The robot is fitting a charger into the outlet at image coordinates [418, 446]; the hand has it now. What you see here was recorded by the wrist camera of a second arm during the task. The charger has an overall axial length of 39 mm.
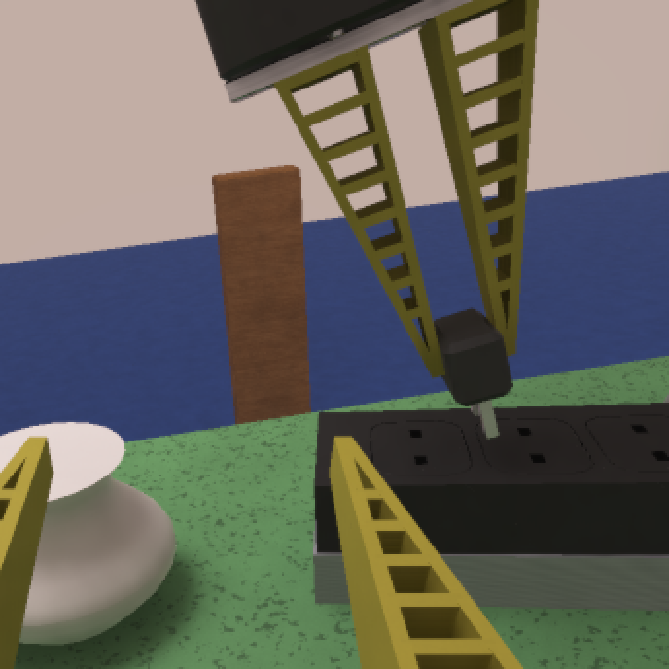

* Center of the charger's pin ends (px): [484, 423]
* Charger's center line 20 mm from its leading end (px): [473, 374]
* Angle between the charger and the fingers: 0.0°
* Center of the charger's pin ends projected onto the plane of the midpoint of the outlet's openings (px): [482, 452]
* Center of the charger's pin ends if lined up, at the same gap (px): [419, 418]
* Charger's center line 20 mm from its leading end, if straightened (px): [488, 372]

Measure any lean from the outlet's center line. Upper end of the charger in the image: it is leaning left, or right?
left

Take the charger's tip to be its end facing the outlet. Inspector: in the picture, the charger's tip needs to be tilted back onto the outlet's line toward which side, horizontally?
Left

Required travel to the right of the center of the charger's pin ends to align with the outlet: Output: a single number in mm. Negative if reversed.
-23.3

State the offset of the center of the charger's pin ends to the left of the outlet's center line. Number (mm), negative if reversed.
-23.3

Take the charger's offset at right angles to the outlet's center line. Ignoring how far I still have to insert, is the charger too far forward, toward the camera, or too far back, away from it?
It's too far forward.

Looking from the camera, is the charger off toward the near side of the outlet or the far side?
Near side

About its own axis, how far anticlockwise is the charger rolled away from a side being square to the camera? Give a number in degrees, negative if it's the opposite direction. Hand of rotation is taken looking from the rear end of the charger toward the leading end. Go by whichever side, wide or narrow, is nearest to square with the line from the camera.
+7.0

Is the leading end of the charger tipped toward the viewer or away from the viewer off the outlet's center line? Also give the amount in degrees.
1.3° toward
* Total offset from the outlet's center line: 23.5 mm
